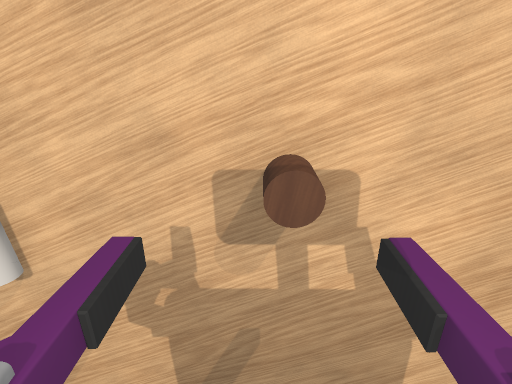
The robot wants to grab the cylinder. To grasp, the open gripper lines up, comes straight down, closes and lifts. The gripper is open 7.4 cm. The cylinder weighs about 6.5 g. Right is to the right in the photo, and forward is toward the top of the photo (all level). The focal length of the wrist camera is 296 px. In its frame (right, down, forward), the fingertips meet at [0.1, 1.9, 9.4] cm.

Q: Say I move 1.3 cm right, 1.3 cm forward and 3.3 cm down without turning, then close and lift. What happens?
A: It's held firmly, and lifts cleanly.

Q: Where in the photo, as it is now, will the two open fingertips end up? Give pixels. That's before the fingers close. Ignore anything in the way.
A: [201, 178] and [385, 179]

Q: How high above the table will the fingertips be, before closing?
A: 1.6 cm
